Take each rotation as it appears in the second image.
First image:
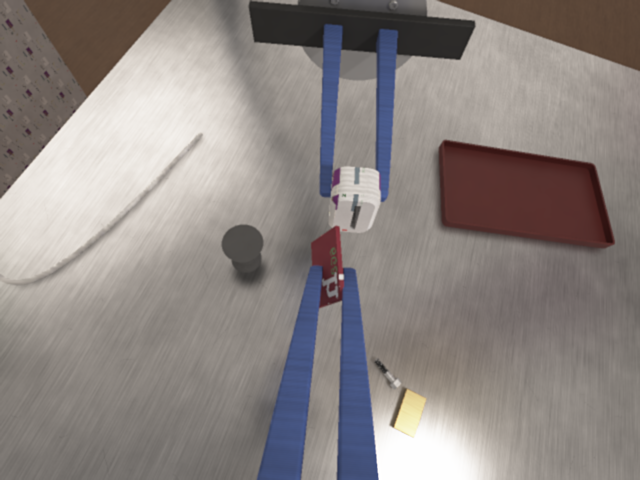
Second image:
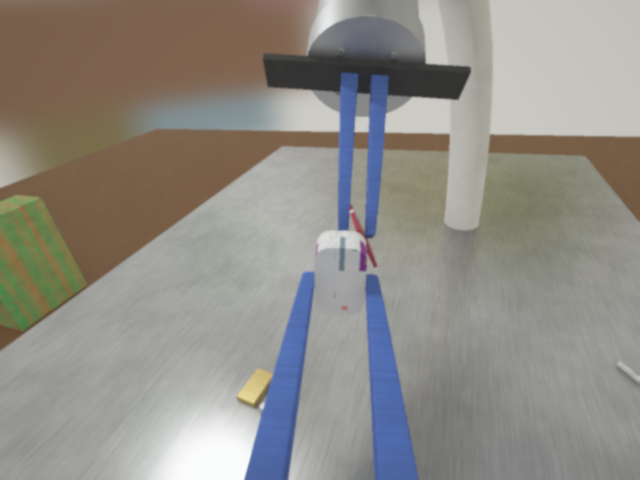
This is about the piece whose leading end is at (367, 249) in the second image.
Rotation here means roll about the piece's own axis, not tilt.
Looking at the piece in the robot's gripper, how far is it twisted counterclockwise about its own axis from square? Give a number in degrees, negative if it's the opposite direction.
28.7
